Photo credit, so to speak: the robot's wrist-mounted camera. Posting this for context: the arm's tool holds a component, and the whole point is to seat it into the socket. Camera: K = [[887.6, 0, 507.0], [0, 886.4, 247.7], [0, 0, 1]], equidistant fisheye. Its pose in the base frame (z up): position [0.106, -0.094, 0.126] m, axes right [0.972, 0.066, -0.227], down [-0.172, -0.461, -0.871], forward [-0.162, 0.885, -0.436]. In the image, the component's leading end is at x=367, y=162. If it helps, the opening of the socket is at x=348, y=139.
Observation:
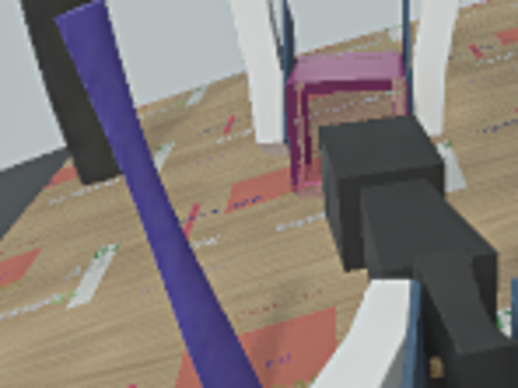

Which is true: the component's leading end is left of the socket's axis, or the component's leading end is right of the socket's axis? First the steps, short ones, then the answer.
Leading end at x=367, y=162, socket at x=348, y=139
Gap along the axis ≈ 16.2 mm
Pushed straight in, it lands at x=367, y=140
Its miss has a component of 19.3 px right
Scale that way ≈ 4.01 px/mm
Offset = 19.3 / 4.01 = 4.8 mm
Answer: Right
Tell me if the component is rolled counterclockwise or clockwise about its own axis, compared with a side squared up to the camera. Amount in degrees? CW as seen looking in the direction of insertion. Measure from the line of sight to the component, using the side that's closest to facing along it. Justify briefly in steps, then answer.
Across its leading end, its midline runs from x=322, y=168 to x=412, y=155
Square to the camera, that would run from x=326, y=181 to x=409, y=142
So it's rolled about 19° clockwise
Answer: 19 degrees clockwise
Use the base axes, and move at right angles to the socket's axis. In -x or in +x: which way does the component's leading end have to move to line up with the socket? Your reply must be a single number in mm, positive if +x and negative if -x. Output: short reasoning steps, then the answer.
Move right ≈ -4.8 mm, along [0.93, 0.21, -0.32]
Move away from the camera ≈ -0.3 mm, along [-0.31, -0.07, -0.95]
x: -4.8 × 0.93 + -0.3 × -0.31 = -4.4 mm
Answer: -4.4
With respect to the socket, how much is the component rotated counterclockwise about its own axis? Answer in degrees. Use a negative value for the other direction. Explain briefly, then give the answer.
Across its leading end, its midline runs from x=322, y=168 to x=412, y=155
Matched to the socket, that would run from x=322, y=167 to x=412, y=156
So it's rolled about 1° counterclockwise
Answer: 1
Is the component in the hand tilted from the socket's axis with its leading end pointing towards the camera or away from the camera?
Towards
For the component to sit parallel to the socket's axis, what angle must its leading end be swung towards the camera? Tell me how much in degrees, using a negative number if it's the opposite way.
-7
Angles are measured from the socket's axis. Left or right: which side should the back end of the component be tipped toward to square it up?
Left
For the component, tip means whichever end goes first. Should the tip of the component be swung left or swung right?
It should be swung right.
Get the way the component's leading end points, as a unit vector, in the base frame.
[-0.36, 0.91, 0.19]
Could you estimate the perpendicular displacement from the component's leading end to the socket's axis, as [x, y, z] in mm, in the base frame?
[-4.4, -1.0, 1.8]
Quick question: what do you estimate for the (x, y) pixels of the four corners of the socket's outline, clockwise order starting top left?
x=300, y=97, x=392, y=92, x=395, y=179, x=306, y=184
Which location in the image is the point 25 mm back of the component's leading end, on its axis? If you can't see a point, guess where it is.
x=392, y=214
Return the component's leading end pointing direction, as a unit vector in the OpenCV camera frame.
[-0.33, -0.52, 0.79]
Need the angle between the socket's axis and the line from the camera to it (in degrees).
18
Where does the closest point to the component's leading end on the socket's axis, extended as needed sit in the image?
x=347, y=160
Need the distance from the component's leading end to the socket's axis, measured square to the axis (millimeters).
4.8
